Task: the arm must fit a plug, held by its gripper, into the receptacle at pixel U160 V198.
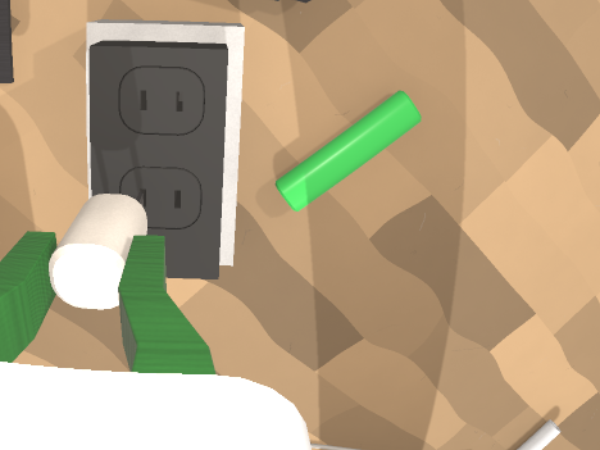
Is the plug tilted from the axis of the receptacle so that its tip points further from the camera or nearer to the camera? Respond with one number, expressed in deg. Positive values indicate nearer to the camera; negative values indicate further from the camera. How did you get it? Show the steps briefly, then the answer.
If it were straight, the plug would be seen about 23° from end-on
It's seen about 24° from end-on
Its back end leans 24 - 23 = 1° further from the camera, so its tip points nearer to the camera
Answer: 1
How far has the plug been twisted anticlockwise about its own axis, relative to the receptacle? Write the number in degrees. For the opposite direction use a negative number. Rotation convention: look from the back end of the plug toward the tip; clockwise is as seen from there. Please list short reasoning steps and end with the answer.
Across its tip, its midline runs from (105, 199) to (143, 200)
Matched to the receptacle, that would run from (105, 198) to (143, 200)
So it's rolled about 2° anticlockwise
Answer: 2
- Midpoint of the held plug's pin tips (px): (124, 199)
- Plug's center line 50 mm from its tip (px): (95, 263)
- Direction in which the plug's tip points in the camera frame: [0.00, -0.21, 0.98]
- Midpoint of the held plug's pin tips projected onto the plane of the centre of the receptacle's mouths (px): (125, 197)
